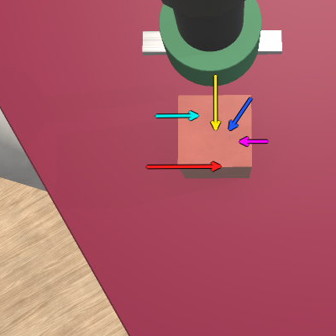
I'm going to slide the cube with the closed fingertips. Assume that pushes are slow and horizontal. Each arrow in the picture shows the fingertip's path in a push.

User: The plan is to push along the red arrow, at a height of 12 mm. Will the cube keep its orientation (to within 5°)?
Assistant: No.
